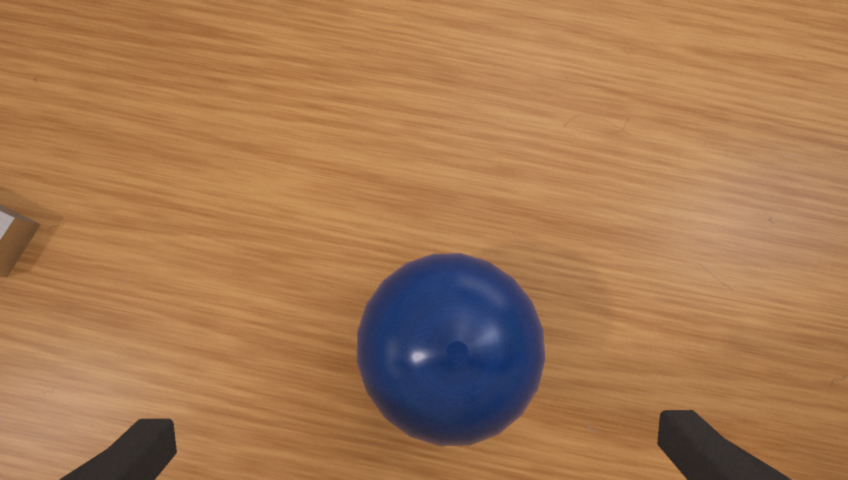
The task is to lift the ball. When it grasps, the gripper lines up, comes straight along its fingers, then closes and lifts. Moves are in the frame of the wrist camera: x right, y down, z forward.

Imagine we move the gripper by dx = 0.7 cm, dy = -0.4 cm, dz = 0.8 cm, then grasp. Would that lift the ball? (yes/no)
no

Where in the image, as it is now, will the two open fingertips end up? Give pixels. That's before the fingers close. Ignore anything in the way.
[228, 402] and [670, 395]
